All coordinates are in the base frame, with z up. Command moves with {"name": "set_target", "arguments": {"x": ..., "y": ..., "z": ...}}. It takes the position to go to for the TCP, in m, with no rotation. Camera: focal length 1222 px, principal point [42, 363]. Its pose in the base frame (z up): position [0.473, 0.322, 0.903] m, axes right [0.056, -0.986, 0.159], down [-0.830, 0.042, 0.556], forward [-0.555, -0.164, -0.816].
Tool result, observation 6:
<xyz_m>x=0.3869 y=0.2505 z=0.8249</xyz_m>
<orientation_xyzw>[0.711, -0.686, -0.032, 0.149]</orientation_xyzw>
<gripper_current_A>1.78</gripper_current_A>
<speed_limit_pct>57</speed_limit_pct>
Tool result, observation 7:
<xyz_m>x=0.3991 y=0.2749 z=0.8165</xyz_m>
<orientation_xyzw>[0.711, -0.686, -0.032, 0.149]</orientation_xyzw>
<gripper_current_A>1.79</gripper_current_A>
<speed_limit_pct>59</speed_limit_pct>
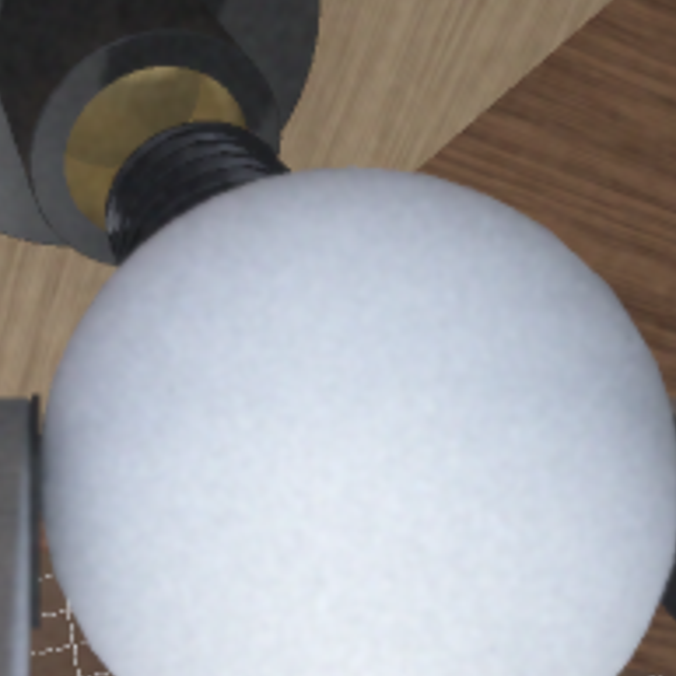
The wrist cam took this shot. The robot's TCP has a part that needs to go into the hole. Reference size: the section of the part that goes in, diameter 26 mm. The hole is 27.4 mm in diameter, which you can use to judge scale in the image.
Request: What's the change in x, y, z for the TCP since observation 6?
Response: x=0.0122 y=0.0244 z=-0.0084

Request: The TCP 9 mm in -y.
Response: {"name": "set_target", "arguments": {"x": 0.3991, "y": 0.2659, "z": 0.8165}}

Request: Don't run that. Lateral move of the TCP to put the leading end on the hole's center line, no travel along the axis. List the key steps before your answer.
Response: Now at x=0.3991 y=0.2749 z=0.8165
Move by x=-0.0001 y=0.0014 z=0.0000
x: 0.3991 - 0.0001 = 0.3990
y: 0.2749 + 0.0014 = 0.2763
z: 0.8165 + 0.0000 = 0.8165
Answer: {"name": "set_target", "arguments": {"x": 0.3990, "y": 0.2763, "z": 0.8165}}
